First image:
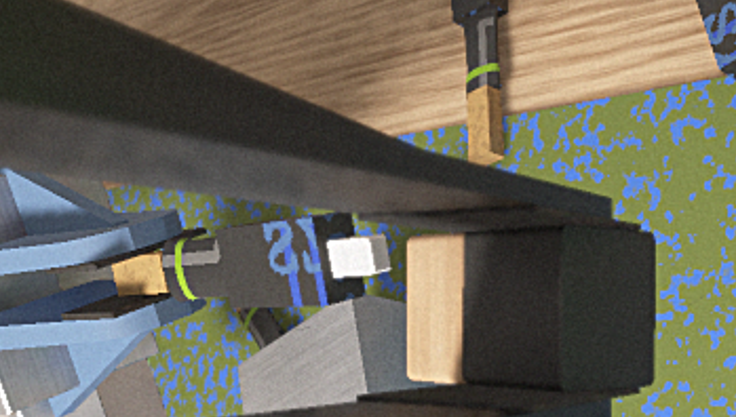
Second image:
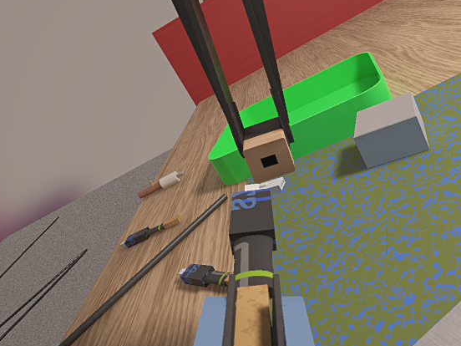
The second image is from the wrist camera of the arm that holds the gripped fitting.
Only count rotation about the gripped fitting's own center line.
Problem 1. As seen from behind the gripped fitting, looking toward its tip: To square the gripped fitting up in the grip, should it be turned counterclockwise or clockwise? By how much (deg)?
Clockwise, 7°

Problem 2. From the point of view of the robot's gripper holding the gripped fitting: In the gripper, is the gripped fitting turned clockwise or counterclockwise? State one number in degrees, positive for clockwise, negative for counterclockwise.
-7
